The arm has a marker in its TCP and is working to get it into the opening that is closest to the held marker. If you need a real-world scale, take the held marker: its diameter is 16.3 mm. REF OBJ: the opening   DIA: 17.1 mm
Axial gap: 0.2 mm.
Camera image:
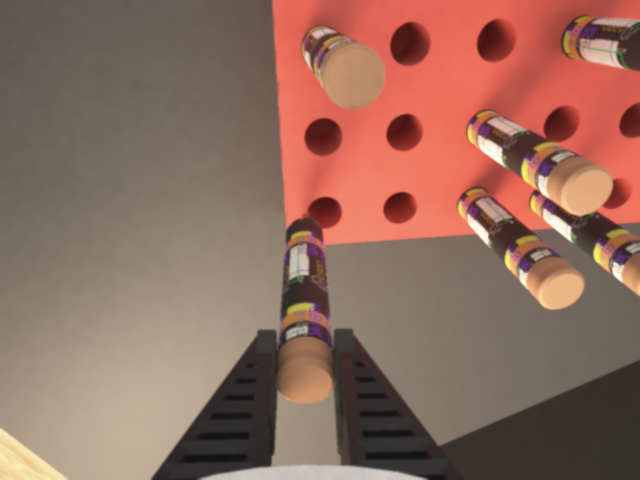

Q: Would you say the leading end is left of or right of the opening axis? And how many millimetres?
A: Left, 9.6 mm
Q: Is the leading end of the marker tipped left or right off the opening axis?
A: Right
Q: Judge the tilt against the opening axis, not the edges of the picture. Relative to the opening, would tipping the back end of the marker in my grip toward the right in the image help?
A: Yes
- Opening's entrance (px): (324, 213)
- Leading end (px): (304, 214)
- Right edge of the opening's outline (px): (342, 208)
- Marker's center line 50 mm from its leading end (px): (304, 269)
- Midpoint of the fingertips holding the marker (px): (305, 349)
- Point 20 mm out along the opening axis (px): (330, 231)
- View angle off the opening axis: 25°
